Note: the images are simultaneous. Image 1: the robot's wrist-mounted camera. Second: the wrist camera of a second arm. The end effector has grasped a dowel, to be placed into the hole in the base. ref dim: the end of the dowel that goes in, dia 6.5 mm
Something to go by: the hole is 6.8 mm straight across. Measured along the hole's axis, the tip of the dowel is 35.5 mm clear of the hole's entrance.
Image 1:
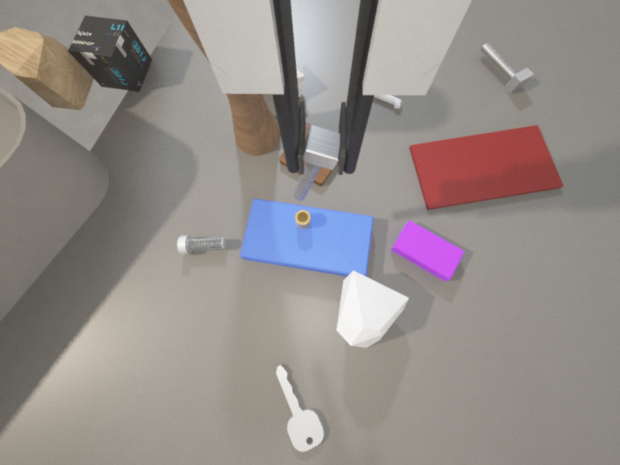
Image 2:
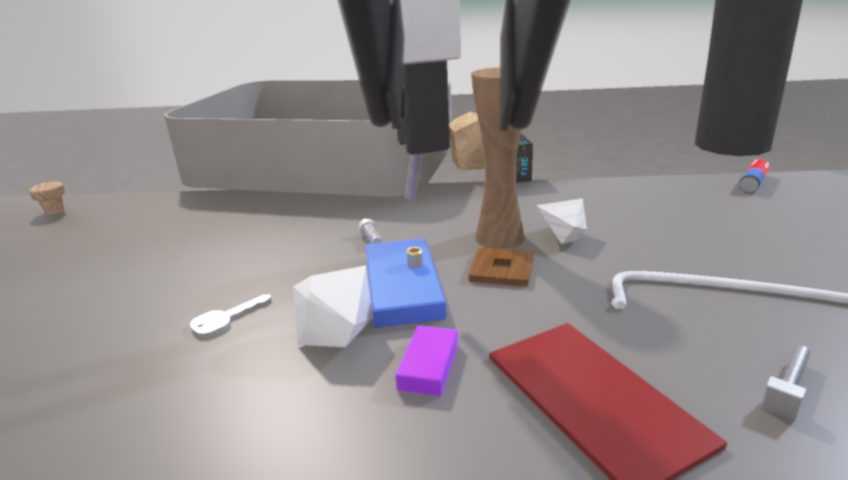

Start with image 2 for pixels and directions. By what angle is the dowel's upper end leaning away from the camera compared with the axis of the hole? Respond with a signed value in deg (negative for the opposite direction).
-14
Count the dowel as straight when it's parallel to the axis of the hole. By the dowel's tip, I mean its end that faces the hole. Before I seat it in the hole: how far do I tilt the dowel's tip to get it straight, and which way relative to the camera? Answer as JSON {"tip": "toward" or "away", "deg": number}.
{"tip": "toward", "deg": 14}
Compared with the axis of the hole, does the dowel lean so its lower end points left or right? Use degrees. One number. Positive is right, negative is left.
-10
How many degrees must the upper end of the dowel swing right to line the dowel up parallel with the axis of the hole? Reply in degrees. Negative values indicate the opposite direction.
-10
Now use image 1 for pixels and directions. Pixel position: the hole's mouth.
(302, 216)
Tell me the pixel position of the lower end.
(299, 194)
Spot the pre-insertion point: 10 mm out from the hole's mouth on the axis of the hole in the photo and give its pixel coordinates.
(301, 211)
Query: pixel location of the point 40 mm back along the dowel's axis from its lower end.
(322, 147)
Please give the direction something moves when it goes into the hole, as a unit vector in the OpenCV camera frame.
[0.02, 0.27, 0.96]
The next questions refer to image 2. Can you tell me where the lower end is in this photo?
(410, 196)
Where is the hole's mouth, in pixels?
(414, 250)
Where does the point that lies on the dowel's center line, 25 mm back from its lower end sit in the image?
(415, 160)
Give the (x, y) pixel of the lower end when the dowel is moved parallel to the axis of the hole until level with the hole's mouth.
(413, 250)
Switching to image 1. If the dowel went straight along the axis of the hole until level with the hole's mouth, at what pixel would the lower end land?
(302, 217)
